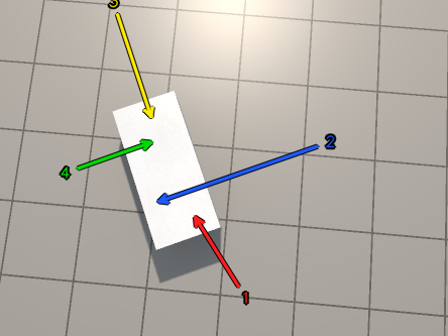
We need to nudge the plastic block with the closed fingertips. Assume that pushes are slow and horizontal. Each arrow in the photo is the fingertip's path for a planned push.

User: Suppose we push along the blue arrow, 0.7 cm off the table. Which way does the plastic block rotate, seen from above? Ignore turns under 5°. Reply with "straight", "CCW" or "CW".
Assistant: CW
